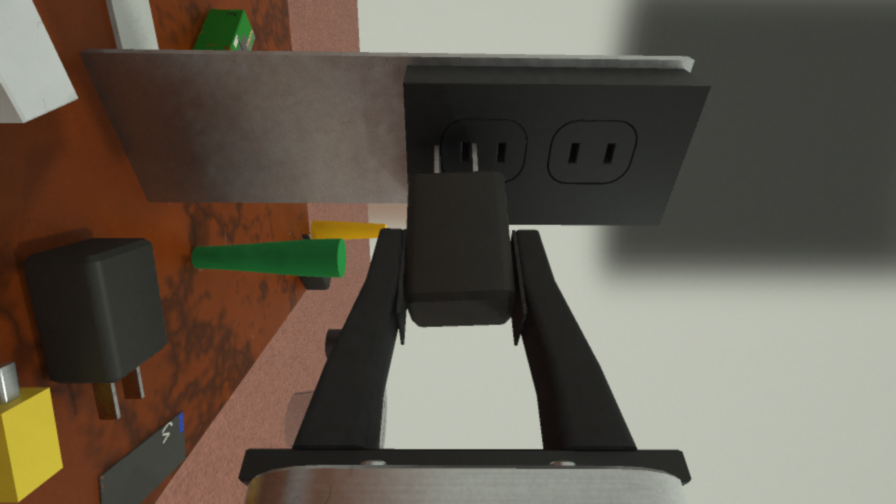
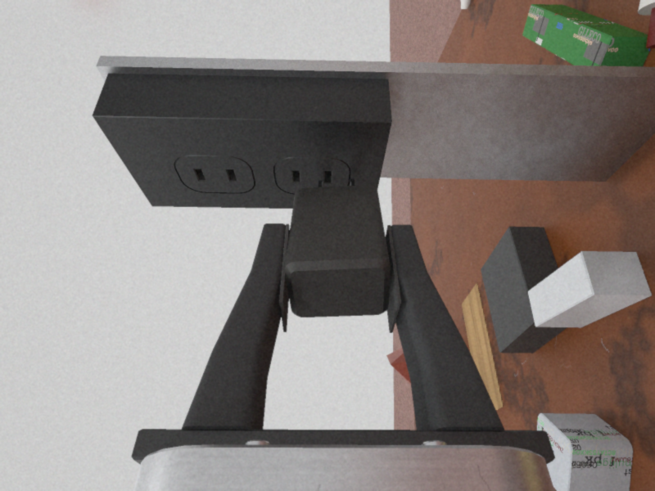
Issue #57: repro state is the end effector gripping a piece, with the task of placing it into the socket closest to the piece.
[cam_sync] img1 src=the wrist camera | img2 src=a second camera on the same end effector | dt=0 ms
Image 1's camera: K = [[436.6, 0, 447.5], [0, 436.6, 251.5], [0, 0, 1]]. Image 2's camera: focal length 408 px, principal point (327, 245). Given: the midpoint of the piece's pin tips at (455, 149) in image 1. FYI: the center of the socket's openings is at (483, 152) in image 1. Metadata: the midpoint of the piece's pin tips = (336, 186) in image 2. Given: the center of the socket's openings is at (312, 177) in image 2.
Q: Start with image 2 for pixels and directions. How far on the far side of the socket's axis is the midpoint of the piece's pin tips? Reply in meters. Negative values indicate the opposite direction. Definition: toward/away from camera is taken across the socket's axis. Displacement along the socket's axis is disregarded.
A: 0.0021
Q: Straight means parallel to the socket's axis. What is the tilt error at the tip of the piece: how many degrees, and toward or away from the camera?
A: 23° away from the camera
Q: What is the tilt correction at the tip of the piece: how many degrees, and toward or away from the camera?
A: 23° toward the camera
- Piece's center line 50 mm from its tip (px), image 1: (459, 280)
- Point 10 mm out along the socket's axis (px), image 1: (485, 165)
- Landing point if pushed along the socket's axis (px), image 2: (336, 180)
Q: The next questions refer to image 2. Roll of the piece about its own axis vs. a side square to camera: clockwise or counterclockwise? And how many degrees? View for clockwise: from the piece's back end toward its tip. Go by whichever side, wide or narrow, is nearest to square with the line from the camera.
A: Counterclockwise, 2°
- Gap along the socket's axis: 0.0025 m
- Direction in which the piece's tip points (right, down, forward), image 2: [0.01, -0.63, 0.78]
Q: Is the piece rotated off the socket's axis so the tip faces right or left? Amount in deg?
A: 0°
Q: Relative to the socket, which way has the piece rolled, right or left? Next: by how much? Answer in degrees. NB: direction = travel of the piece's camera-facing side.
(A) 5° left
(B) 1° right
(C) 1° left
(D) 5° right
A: A
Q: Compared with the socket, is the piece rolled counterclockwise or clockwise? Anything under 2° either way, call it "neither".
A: Counterclockwise
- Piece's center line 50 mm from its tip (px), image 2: (338, 269)
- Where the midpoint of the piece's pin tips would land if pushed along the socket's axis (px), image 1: (455, 146)
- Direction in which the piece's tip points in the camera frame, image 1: [-0.01, -0.87, 0.49]
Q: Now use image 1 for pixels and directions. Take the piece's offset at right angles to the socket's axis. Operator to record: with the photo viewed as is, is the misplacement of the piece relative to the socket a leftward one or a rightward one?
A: Leftward
